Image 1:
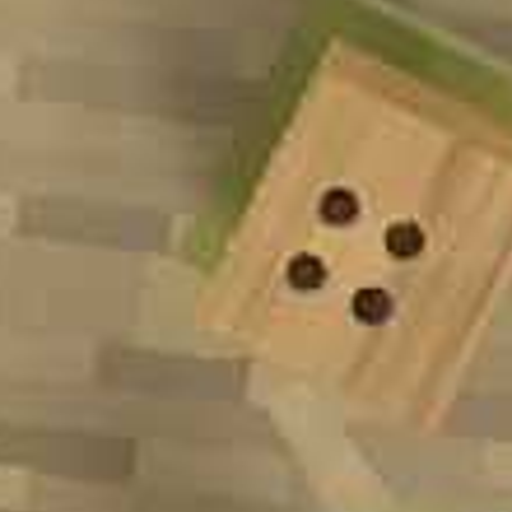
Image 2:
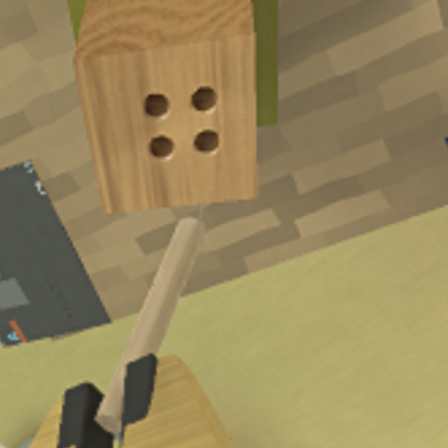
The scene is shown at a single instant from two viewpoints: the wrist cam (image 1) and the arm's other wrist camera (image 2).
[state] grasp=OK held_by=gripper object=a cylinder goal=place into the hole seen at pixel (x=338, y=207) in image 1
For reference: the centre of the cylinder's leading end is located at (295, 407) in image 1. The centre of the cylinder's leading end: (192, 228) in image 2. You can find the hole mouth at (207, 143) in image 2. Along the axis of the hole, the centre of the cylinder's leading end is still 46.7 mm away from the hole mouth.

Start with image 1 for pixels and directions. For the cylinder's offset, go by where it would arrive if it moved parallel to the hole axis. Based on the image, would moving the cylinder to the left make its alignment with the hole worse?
Yes

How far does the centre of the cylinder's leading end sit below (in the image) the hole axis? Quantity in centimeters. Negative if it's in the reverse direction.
1.09
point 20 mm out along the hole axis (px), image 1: (332, 244)
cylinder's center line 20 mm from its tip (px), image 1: (347, 488)
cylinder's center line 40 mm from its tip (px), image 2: (119, 403)
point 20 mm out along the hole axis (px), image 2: (207, 193)
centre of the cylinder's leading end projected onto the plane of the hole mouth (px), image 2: (194, 100)
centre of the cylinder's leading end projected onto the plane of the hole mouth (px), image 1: (317, 282)
